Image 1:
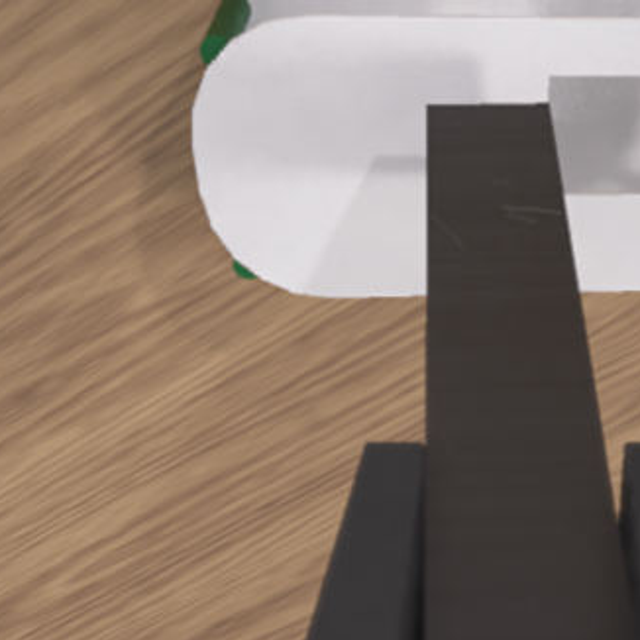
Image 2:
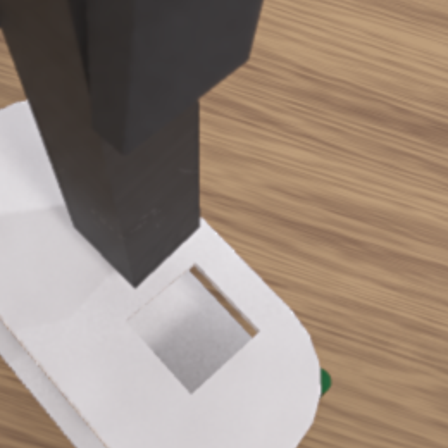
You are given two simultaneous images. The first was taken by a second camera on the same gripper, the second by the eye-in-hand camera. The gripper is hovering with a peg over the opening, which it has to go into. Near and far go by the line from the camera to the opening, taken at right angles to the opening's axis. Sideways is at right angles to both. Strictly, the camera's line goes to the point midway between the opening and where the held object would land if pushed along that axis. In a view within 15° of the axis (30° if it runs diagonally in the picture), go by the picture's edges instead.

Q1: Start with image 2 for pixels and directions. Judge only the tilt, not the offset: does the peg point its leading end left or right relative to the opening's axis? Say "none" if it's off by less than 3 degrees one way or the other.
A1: right
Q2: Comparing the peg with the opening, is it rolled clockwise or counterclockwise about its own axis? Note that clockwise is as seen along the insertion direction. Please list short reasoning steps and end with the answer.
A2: Across its leading end, its midline runs from x=106, y=257 to x=167, y=201
Matched to the opening, that would run from x=105, y=256 to x=167, y=202
So it's rolled about 2° counterclockwise
Answer: counterclockwise
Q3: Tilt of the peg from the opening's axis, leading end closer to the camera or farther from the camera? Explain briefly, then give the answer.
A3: Leading end at x=137, y=228
30 mm back along its center line: x=125, y=165
If it were straight, that would be at x=153, y=152
The difference has a component of 18.8 px closer to the camera
At about 5.28 px/mm, that's 18.8 / 5.28 = 3.6 mm
Its tail end leans asin(3.6 / 30) = 7° that way, so its leading end points farther from the camera
Answer: farther
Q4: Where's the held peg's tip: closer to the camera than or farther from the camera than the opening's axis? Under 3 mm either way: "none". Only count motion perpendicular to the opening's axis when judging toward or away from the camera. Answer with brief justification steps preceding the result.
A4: Image 2: leading end at x=137, y=228, opening at x=193, y=325
Image 1: leading end at x=488, y=156, opening at x=605, y=137
Let g be the gap along the axis, d the offset away from image 2's camera, and s the offset to the right in image 2
s ≈ -16.0 mm
In image 2 it looks 12.4 mm out along the axis: 0.35 g + 0.93 d + 0.12 s = 12.4
In image 1 it looks -5.8 mm out along the axis: 0.38 g - 0.92 d - 0.03 s = -5.8
Solving: g = 10.9 mm, d = 11.3 mm
Answer: farther
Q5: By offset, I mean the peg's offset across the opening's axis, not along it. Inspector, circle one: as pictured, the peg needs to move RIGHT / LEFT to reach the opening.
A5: Right
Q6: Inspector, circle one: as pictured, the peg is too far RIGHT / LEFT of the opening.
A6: Left
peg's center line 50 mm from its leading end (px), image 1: x=505, y=387
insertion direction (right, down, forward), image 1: [-0.11, -0.61, 0.78]
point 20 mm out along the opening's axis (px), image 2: x=209, y=288
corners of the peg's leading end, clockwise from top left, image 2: x=78, y=228, x=139, y=175, x=195, y=228, x=135, y=285
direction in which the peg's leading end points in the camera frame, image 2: [0.01, 0.46, 0.89]
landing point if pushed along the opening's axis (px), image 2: x=132, y=251
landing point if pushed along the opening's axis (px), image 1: x=482, y=130
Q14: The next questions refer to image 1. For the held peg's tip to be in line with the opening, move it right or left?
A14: right
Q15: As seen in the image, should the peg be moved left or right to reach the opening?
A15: Right
